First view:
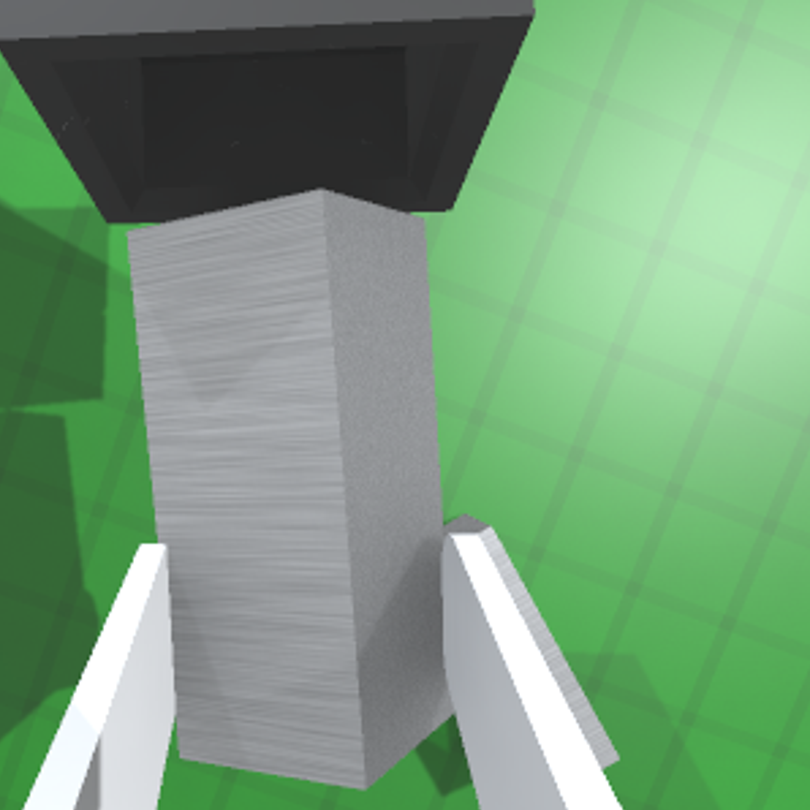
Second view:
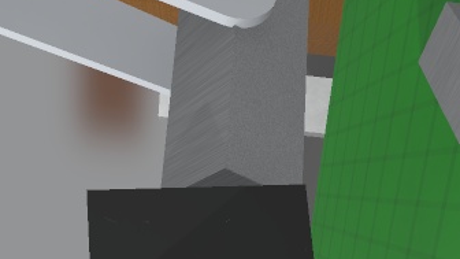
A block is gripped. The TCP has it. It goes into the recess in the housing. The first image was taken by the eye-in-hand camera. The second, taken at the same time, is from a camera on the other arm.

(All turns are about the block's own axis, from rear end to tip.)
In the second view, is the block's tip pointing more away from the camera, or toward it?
Toward
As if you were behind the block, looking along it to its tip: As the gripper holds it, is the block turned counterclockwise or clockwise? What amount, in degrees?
30.5° counterclockwise
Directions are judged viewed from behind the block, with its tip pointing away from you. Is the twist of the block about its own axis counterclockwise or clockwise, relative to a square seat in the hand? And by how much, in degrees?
30.5° counterclockwise
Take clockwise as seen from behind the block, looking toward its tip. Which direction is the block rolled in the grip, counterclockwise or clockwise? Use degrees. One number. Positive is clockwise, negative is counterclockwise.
-30.5
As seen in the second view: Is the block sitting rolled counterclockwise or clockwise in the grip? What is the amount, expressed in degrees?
30.5° clockwise
